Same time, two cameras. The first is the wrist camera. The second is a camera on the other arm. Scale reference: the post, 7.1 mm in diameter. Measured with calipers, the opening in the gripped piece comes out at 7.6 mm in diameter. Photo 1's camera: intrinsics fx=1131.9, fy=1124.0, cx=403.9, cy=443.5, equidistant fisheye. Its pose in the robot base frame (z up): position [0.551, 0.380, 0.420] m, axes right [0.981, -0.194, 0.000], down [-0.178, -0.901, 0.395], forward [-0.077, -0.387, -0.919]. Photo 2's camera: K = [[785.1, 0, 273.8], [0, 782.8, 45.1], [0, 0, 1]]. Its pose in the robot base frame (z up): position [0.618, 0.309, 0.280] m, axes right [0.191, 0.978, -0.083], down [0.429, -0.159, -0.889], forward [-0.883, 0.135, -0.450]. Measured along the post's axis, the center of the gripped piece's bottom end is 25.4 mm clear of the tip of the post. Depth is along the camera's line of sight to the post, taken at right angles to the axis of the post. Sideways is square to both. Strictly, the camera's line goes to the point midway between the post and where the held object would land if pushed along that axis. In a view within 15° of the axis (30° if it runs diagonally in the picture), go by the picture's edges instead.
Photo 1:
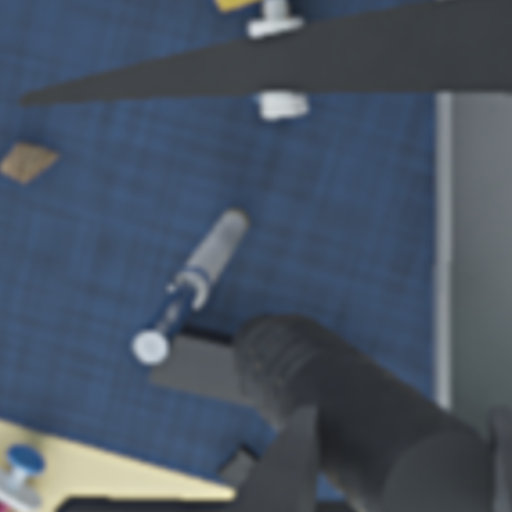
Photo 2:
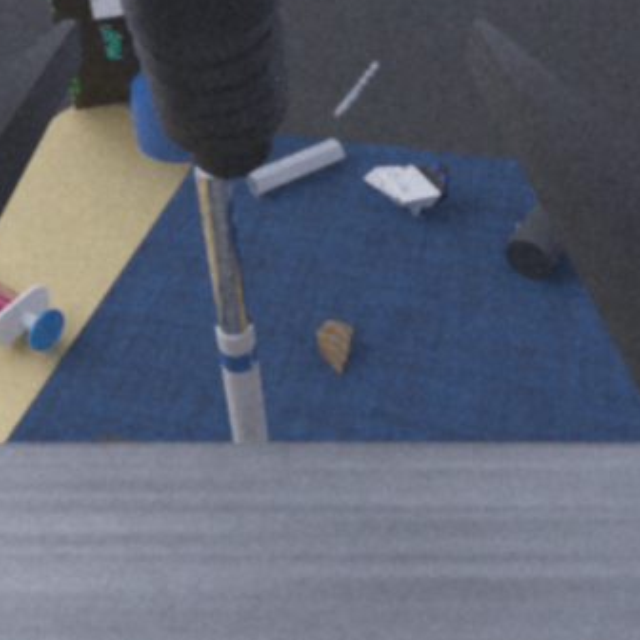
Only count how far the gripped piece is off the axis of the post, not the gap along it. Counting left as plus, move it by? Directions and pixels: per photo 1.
21 mm

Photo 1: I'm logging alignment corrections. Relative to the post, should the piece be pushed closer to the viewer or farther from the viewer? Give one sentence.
It should be pushed farther from the viewer.

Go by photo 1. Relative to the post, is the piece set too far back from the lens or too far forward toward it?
Too far forward toward the lens, 22 mm.

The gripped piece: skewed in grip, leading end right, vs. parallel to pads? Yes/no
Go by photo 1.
no

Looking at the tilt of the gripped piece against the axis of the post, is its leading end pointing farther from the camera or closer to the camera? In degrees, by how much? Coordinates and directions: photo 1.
farther, 14.1°

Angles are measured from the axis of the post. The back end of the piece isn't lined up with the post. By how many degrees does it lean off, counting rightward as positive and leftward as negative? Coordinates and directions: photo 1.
+21.0°

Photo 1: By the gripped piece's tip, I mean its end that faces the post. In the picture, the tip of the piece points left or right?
left
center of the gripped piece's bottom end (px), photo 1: (264, 346)
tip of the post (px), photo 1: (150, 347)
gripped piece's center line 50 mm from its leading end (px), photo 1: (363, 428)
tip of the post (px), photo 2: (211, 167)
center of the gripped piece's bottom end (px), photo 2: (230, 142)
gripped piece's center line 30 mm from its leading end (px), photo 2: (208, 26)
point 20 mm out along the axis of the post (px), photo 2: (199, 86)
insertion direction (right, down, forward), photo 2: [0.08, 0.89, 0.45]
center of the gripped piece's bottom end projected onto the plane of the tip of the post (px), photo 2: (246, 261)
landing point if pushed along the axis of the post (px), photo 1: (278, 310)
